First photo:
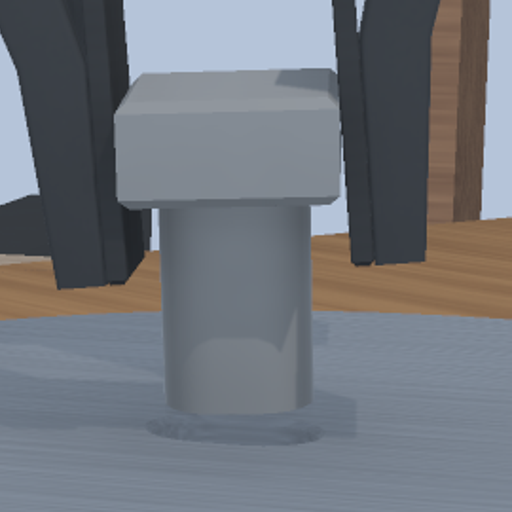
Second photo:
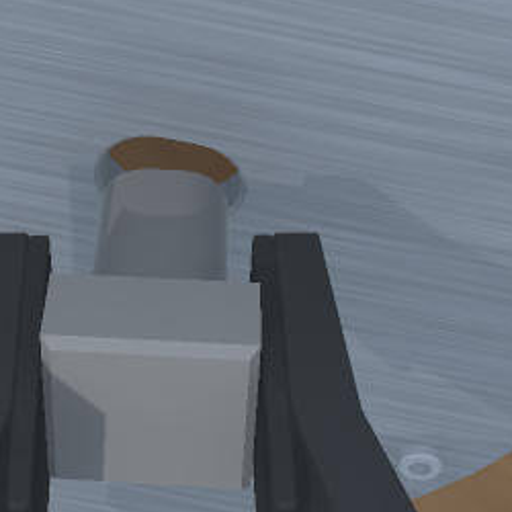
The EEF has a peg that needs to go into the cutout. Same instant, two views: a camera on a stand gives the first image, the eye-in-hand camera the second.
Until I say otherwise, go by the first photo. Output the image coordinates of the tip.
[239, 399]
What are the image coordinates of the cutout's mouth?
[234, 429]
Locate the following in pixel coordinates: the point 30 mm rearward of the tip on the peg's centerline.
[231, 103]
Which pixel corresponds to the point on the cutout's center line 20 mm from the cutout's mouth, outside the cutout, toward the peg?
[239, 231]
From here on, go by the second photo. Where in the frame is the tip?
[164, 205]
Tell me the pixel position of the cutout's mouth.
[169, 183]
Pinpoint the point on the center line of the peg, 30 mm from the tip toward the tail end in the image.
[149, 407]
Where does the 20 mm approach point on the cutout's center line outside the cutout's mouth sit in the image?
[152, 316]
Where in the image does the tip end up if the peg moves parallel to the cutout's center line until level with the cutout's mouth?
[166, 187]
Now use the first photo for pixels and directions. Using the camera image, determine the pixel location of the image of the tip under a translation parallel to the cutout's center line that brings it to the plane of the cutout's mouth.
[238, 428]
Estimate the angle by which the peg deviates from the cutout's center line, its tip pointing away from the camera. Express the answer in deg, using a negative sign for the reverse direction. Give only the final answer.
+5
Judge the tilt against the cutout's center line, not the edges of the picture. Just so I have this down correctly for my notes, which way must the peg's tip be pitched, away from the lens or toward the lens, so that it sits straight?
Toward
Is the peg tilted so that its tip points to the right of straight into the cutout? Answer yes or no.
yes
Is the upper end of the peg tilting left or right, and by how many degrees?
Left, 3 degrees
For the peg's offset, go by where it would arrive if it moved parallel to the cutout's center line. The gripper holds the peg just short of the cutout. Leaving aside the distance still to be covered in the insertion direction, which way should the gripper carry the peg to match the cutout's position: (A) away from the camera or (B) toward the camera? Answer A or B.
B
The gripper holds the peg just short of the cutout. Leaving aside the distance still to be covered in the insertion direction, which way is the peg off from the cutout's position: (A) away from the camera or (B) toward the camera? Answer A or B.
A
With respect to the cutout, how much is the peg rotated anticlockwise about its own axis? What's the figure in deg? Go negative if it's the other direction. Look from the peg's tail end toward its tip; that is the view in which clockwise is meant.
+9
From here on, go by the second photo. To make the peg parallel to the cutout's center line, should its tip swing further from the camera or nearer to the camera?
nearer
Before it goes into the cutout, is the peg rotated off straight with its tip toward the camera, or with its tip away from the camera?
It's rotated with its tip away from the camera.
